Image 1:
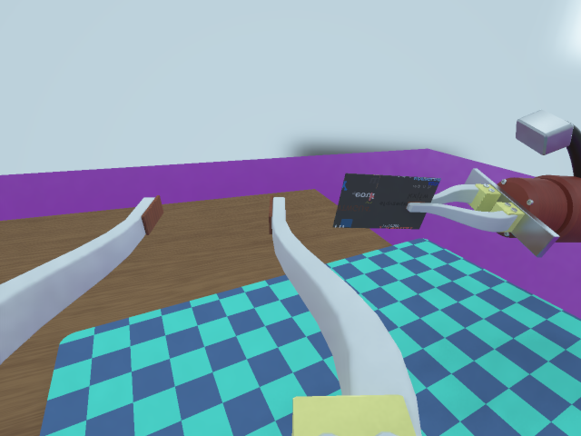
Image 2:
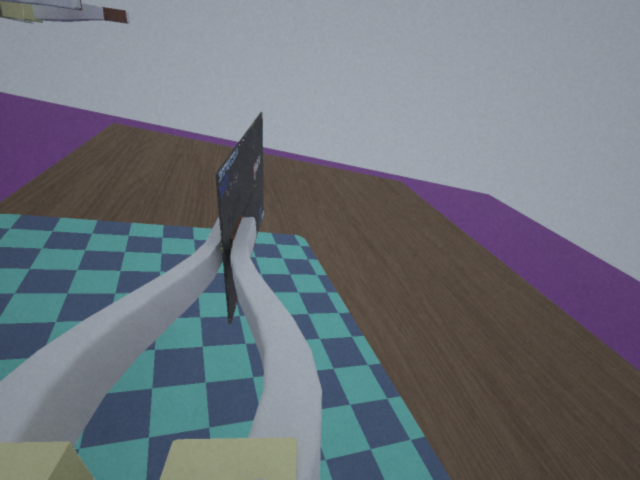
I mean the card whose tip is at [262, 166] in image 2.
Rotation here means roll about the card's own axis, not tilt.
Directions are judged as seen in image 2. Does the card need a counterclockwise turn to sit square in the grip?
Yes

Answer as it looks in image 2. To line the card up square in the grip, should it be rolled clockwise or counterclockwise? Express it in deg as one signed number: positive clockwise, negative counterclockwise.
-3.7
